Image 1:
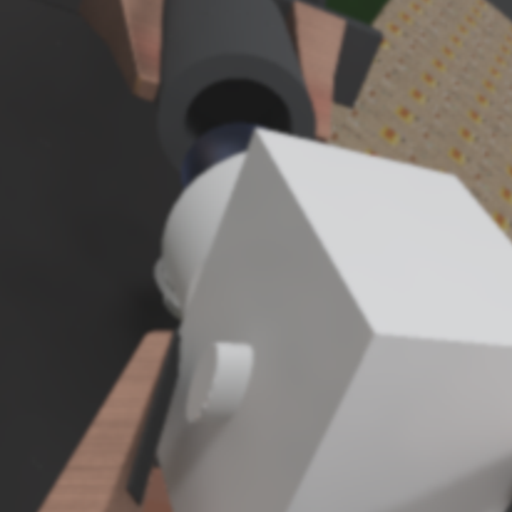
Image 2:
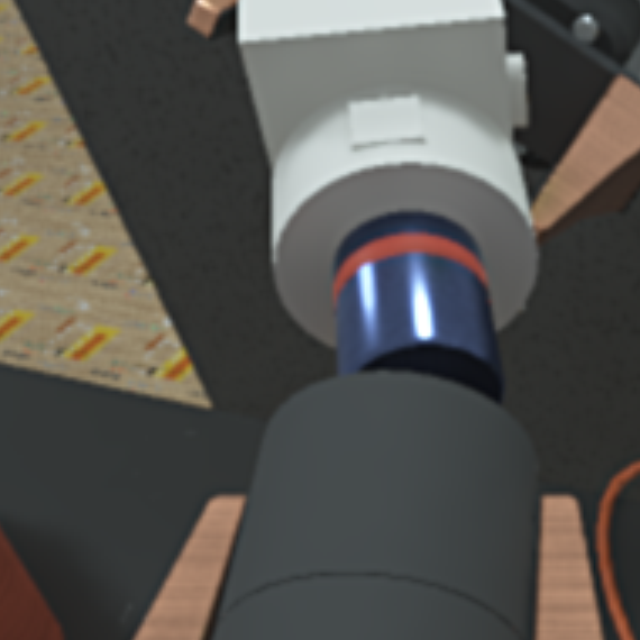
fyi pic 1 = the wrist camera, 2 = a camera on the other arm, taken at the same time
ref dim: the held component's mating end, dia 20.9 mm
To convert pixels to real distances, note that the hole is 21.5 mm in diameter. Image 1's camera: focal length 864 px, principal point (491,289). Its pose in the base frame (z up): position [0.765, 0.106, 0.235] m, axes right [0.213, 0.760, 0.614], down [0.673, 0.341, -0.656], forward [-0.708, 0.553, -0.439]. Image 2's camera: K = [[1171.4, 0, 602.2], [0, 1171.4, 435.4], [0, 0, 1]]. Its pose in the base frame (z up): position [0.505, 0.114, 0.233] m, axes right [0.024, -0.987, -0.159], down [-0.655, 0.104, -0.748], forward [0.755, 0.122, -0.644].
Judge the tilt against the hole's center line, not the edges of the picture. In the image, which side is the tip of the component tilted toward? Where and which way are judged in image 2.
Right
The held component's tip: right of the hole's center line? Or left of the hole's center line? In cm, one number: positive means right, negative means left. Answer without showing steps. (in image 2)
0.1
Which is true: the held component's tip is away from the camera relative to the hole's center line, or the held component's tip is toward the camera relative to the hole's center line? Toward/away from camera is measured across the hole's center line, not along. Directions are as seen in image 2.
away
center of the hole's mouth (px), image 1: (239,127)
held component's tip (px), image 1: (235,169)
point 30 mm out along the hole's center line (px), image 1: (252,198)
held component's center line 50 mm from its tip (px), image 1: (316,327)
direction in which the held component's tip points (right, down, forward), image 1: [-0.45, -0.59, 0.67]
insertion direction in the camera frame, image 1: [-0.30, -0.57, 0.76]
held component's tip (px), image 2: (423,399)
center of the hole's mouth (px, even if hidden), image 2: (402,465)
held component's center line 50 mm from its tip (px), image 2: (396,159)
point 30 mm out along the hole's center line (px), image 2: (427,290)
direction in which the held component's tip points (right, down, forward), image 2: [0.18, 0.75, -0.63]
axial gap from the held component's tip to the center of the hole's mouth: 1.3 cm
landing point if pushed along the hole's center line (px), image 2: (412,482)
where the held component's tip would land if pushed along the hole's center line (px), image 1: (230,139)
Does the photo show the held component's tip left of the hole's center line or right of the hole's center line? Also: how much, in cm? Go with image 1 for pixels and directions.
left, 0.2 cm
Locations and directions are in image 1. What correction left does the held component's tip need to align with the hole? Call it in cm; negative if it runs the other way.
-0.2
